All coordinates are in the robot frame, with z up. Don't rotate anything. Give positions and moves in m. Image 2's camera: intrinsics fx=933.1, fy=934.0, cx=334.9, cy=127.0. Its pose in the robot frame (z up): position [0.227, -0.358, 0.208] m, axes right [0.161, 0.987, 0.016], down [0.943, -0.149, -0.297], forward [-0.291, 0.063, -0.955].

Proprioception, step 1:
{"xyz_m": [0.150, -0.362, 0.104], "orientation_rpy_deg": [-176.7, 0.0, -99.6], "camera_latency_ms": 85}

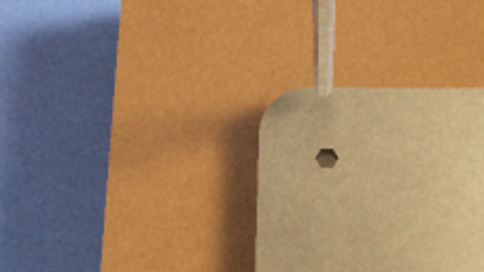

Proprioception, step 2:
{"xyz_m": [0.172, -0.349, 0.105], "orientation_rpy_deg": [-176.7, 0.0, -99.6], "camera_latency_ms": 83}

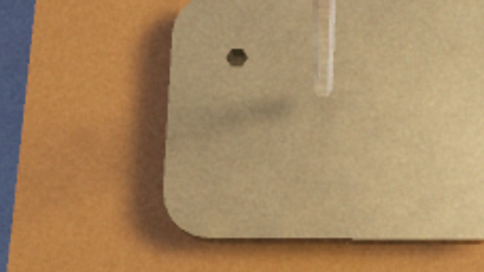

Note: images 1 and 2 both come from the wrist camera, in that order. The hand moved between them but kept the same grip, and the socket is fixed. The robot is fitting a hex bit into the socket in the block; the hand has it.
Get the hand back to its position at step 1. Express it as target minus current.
[-0.022, -0.013, -0.001]
